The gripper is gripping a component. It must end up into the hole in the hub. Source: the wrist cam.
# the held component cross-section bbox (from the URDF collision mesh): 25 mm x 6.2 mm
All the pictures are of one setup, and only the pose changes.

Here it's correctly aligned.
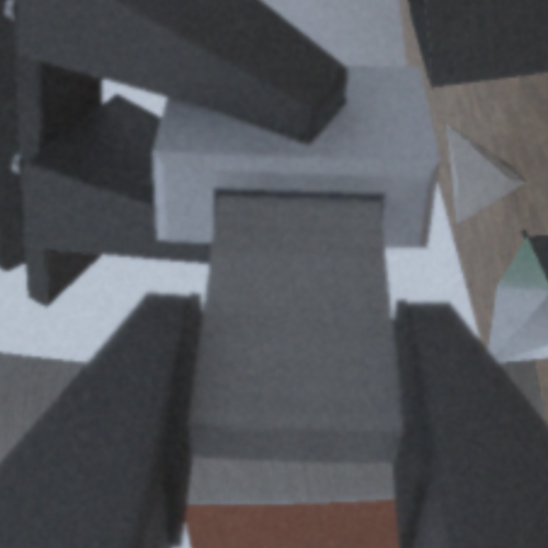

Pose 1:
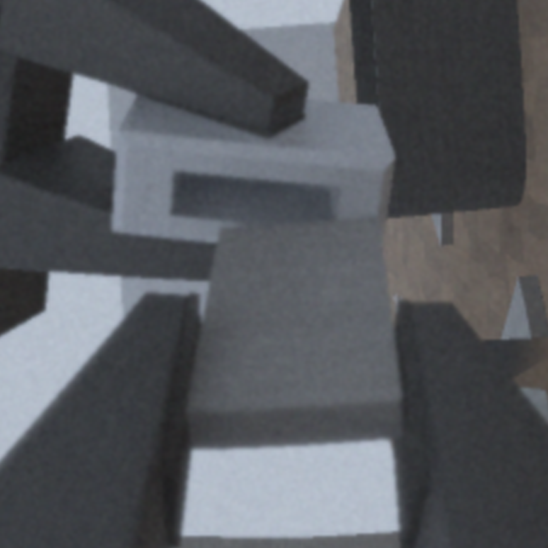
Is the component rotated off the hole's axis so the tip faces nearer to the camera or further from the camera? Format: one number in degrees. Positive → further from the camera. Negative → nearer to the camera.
-5.0
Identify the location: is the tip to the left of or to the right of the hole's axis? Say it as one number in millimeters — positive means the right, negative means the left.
7.2
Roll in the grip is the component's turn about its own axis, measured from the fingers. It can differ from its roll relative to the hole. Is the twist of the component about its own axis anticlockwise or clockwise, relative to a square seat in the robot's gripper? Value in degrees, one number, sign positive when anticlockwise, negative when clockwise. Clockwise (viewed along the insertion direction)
7.6
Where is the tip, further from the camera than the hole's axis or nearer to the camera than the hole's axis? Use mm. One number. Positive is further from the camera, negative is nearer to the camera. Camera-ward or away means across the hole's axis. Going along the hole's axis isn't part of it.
5.5
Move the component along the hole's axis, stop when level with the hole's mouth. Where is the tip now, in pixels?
[300, 233]

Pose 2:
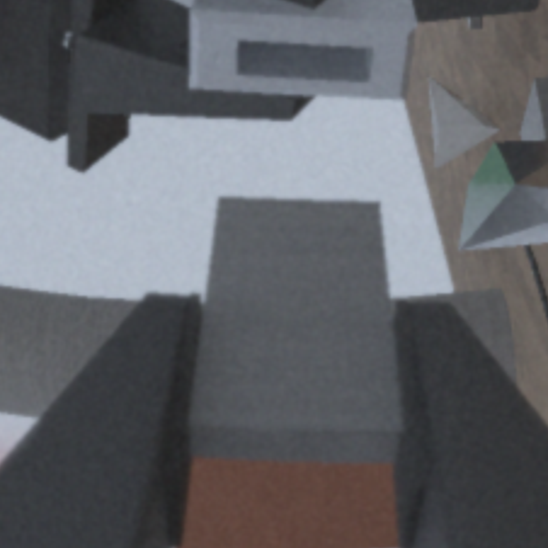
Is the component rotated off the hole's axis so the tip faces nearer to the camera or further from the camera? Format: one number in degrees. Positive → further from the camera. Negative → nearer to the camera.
0.0
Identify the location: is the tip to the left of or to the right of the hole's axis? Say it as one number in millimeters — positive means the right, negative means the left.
-0.9
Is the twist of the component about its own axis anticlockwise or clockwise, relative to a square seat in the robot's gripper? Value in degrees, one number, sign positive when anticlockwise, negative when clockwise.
0.0
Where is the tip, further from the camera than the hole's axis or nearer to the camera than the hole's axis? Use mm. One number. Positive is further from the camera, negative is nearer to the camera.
2.0
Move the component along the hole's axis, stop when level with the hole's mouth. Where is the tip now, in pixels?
[299, 70]

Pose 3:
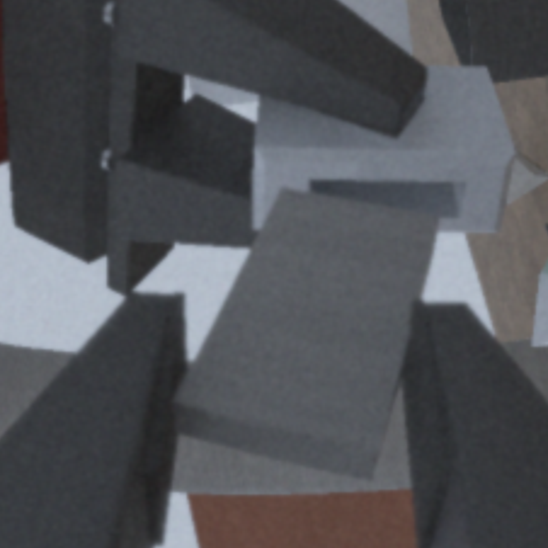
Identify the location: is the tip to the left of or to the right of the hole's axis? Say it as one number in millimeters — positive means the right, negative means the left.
-4.8
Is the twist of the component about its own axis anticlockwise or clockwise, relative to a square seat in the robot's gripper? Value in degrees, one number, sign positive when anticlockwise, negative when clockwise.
0.2
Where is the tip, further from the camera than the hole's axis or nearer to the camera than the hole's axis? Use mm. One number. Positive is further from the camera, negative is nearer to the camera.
-7.2
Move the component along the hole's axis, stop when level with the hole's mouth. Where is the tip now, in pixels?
[354, 168]
